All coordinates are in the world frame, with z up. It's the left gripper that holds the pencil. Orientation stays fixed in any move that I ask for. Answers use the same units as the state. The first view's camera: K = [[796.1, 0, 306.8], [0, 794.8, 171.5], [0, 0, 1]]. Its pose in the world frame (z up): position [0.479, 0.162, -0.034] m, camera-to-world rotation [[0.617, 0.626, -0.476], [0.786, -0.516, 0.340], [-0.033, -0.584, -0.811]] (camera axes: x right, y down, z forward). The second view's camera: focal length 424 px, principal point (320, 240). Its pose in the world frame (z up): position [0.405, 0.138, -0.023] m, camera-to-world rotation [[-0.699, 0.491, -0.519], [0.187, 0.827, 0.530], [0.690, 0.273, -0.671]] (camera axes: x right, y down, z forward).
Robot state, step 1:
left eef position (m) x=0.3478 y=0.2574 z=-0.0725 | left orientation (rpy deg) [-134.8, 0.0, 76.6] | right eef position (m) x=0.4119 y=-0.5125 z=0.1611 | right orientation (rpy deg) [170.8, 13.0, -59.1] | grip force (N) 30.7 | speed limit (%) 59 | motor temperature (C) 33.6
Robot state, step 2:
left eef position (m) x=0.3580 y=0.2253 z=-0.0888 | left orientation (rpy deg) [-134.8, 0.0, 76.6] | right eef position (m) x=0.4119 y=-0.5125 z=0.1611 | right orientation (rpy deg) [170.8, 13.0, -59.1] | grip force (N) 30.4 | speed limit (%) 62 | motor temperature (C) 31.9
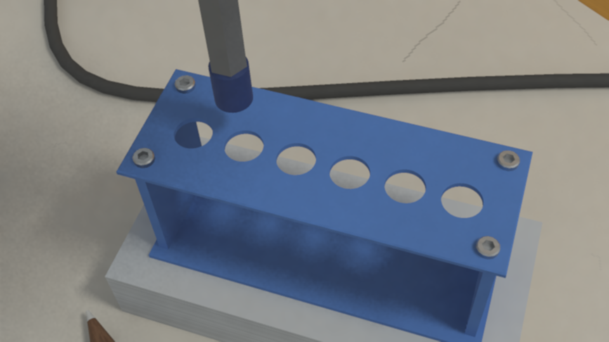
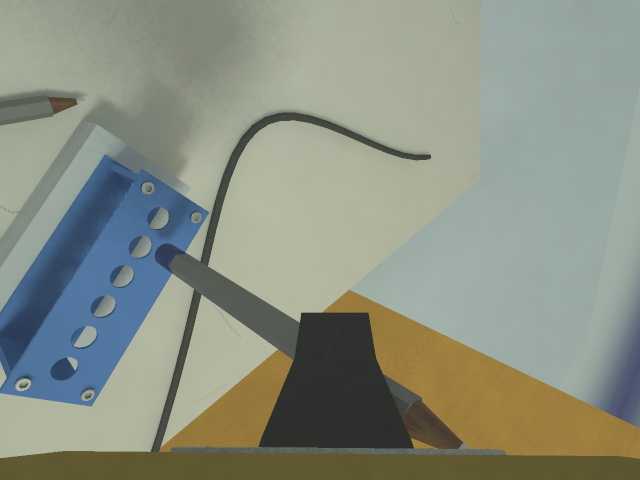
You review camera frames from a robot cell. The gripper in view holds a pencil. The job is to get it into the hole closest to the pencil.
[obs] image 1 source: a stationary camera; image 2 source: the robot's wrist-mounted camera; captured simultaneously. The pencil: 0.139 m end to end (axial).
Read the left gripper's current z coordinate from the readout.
-0.0888 m
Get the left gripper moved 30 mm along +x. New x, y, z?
x=0.3880 y=0.2253 z=-0.0888
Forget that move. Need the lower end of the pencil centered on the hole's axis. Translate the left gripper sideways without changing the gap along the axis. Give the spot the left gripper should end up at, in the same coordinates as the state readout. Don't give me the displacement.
x=0.3626 y=0.2235 z=-0.0888
